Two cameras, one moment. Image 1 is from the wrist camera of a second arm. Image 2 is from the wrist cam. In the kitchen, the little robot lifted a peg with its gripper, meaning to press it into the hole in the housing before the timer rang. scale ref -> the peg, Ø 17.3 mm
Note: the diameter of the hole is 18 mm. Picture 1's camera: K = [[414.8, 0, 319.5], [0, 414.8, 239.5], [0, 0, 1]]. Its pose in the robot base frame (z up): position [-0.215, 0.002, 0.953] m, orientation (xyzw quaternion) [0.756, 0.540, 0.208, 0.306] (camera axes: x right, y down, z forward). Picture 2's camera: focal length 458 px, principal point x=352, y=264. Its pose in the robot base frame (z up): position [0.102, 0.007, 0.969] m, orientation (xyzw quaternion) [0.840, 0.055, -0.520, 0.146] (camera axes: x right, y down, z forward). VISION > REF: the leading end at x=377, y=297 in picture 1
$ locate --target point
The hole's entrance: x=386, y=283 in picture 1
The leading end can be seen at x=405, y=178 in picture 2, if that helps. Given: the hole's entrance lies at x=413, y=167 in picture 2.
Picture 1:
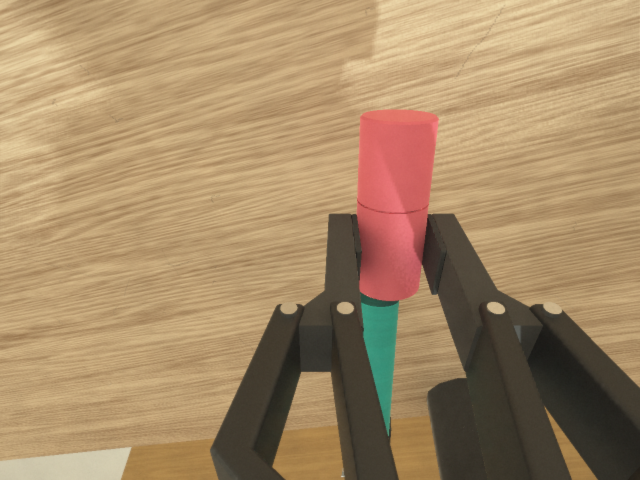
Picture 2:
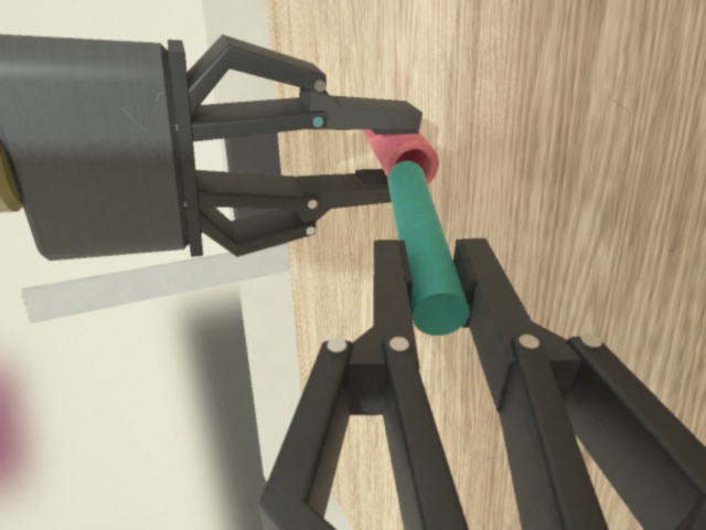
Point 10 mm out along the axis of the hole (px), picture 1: x=384, y=303
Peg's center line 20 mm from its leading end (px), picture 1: x=374, y=341
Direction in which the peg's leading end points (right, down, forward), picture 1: [0.01, -0.95, -0.30]
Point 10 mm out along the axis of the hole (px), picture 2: x=418, y=176
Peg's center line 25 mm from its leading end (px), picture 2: x=412, y=202
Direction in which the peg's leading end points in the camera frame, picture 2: [-0.01, -0.58, 0.82]
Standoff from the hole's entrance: 4.0 mm
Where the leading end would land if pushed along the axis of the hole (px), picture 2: x=403, y=174
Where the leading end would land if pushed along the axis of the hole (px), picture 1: x=378, y=288
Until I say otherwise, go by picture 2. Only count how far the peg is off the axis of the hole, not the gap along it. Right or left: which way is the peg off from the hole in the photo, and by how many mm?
Left, 4.4 mm
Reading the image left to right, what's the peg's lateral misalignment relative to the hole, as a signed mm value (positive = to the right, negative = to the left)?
-4.4 mm
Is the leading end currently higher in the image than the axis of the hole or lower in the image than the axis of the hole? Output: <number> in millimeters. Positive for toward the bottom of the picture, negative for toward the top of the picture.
3.4
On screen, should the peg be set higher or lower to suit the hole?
higher
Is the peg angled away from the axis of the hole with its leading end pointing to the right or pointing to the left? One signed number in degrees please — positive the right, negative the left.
9
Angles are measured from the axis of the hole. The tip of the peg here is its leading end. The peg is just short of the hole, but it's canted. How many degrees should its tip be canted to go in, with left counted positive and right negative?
+9°
